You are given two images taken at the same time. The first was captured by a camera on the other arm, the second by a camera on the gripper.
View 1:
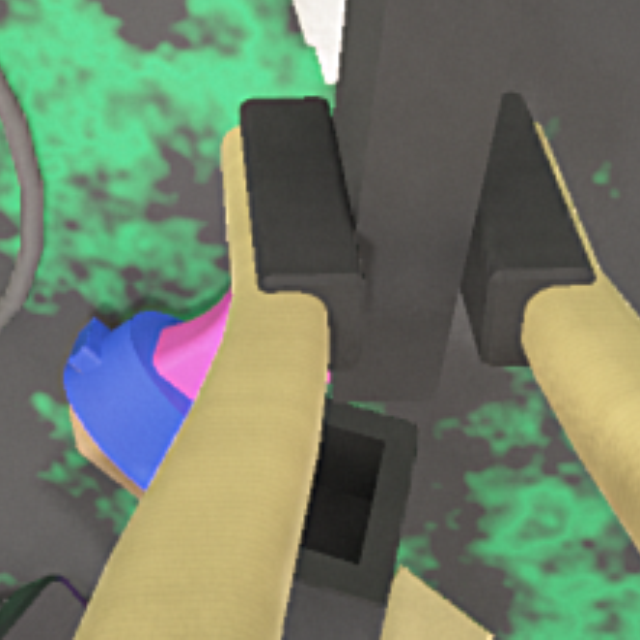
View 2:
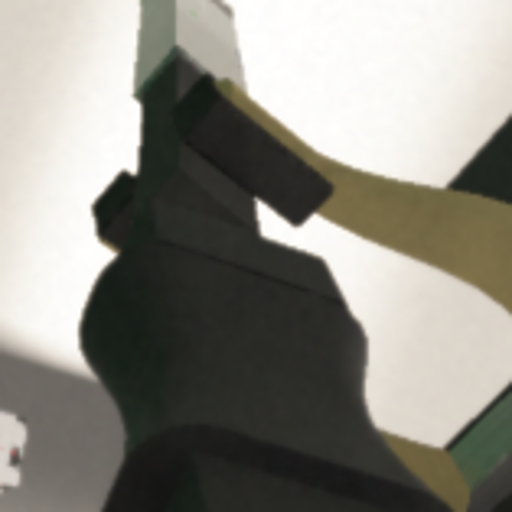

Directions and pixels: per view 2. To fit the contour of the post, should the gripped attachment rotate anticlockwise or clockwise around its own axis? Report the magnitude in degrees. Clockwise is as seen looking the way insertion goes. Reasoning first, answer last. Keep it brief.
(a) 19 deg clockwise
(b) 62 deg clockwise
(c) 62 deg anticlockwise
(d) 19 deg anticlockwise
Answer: Across its leading end, its midline runs from (116, 264) to (300, 325)
Matched to the post, that would run from (133, 236) to (282, 352)
So it's rolled about 19° anticlockwise
Final answer: a
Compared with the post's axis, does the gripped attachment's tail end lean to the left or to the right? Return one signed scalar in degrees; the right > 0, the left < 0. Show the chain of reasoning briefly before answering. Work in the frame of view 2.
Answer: Leading end at (209, 295)
30 mm back along its center line: (248, 422)
If it were straight, that would be at (216, 410)
The difference has a component of 30.8 px to the right
At about 11.61 px/mm, that's 30.8 / 11.61 = 2.7 mm
Its tail end leans asin(2.7 / 30) = 5° that way, so its leading end points to the left
Final answer: 5
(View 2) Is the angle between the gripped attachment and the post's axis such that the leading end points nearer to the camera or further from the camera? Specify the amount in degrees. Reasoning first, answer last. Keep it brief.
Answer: If it were straight, the gripped attachment would be seen about 19° from end-on
It's seen about 22° from end-on
Its tail end leans 22 - 19 = 3° further from the camera, so its leading end points nearer to the camera
Final answer: 3 deg nearer
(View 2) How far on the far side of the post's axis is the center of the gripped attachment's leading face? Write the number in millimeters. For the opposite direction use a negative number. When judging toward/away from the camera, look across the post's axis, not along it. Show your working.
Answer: View 2: leading end at (209, 295), post at (197, 229)
View 1: leading end at (328, 487), post at (373, 330)
Let g be the gap along the axis, d the offset away from view 2's camera, and s the offset to the right in view 2
s ≈ 0.9 mm
In view 2 it looks 6.7 mm out along the axis: 0.29 g + 0.96 d - 0.01 s = 6.7
In view 1 it looks 15.5 mm out along the axis: 0.54 g + 0.4 d + 0.74 s = 15.5
Solving: g = 28.7 mm, d = -1.7 mm
Final answer: -1.7
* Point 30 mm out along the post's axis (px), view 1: (346, 498)
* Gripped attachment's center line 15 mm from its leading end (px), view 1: (315, 569)
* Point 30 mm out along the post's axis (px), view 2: (201, 316)
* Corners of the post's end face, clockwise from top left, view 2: (179, 167), (262, 237), (215, 289), (132, 221)
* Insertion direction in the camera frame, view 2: [0.01, -0.45, 0.89]
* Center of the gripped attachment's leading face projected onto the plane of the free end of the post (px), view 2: (204, 214)
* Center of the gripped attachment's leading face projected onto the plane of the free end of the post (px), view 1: (350, 325)
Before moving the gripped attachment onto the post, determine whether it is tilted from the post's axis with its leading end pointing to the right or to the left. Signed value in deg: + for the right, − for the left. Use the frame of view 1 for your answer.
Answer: 0
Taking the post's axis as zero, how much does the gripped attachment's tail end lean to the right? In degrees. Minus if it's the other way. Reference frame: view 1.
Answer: 0
